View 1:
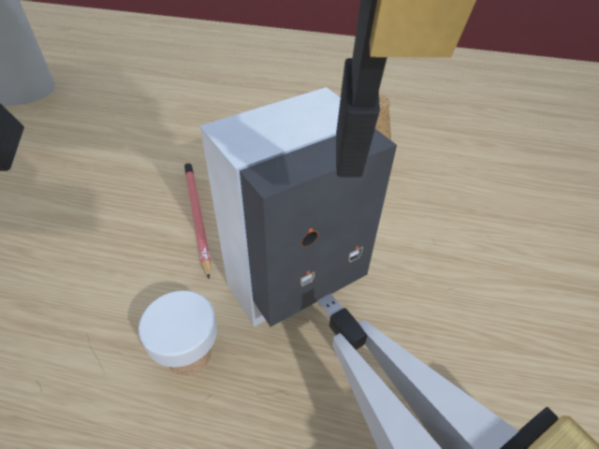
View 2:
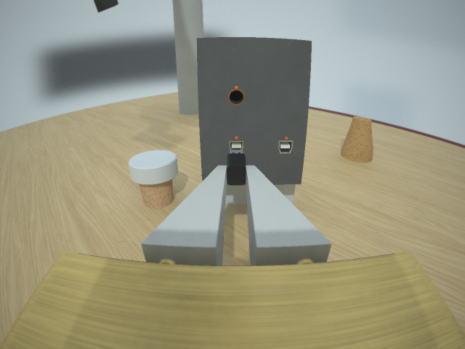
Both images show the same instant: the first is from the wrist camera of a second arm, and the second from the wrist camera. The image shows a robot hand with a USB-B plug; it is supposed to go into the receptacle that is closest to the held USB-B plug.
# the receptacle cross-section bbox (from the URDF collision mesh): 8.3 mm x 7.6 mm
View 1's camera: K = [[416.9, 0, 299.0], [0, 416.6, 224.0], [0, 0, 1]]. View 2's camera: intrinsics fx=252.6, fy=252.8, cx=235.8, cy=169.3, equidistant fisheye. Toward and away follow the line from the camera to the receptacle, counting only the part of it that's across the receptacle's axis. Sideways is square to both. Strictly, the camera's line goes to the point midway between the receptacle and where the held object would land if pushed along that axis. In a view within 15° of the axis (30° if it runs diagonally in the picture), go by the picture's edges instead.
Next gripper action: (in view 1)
It's lined up and straight, so guide it straight in.
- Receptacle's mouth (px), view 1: (307, 279)
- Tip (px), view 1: (323, 300)
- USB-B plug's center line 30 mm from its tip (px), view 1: (358, 343)
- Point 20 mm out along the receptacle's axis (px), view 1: (328, 305)
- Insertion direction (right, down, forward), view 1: [-0.54, -0.61, 0.58]
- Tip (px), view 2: (236, 155)
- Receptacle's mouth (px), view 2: (236, 146)
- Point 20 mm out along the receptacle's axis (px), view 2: (236, 157)
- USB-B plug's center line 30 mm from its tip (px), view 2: (236, 175)
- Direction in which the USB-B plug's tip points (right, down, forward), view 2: [0.00, -0.41, 0.91]
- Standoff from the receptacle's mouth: 16.1 mm
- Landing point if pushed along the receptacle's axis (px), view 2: (236, 146)
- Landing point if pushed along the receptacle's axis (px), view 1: (307, 279)
